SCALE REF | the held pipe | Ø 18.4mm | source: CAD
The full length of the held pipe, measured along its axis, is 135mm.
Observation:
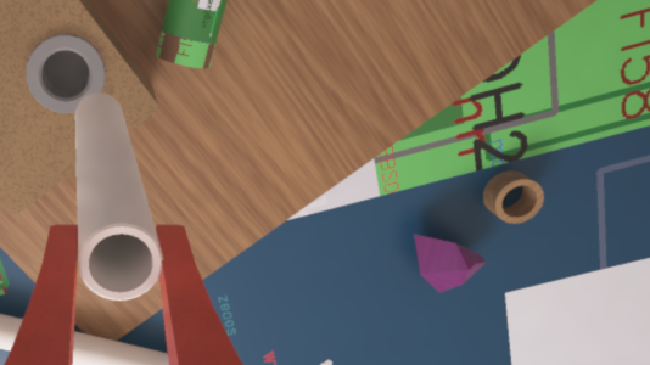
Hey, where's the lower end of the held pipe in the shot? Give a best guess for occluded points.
(98, 116)
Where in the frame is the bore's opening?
(65, 74)
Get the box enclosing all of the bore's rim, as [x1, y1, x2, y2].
[41, 50, 89, 98]
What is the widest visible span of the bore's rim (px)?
48 px
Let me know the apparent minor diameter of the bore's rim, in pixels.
47 px
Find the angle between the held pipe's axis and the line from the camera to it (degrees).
14 degrees
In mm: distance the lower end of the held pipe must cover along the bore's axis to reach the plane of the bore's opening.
Hard to tell when looking along the axis: probably 12 to 46 mm. A side view would help.
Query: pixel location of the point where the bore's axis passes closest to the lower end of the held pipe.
(60, 97)
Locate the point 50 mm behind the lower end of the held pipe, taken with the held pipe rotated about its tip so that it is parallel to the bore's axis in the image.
(98, 155)
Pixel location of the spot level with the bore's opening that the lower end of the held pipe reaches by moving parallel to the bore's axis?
(99, 91)
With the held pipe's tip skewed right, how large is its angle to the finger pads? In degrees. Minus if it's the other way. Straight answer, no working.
-2
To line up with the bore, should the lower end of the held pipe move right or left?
Left
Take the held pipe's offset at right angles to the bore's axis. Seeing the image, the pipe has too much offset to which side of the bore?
The right
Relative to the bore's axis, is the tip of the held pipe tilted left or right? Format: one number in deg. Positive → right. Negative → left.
-2
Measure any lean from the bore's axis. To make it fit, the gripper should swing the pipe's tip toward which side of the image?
Right
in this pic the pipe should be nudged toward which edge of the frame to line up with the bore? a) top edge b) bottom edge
a
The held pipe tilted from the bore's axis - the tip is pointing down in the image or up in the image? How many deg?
Down, 1 degree
